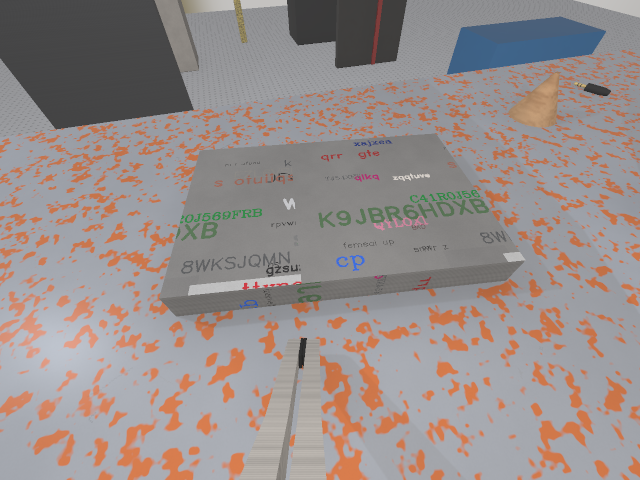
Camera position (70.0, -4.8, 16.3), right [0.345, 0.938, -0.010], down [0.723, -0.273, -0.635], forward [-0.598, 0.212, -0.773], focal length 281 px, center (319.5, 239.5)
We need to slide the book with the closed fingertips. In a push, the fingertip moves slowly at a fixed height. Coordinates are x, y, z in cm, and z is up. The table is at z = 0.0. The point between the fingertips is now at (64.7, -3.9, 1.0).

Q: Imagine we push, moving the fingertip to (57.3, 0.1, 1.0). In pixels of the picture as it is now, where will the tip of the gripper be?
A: (325, 228)

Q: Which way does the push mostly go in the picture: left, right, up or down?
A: up

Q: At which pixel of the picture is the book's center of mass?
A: (332, 206)

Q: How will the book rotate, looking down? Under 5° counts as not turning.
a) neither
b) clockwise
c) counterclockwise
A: a
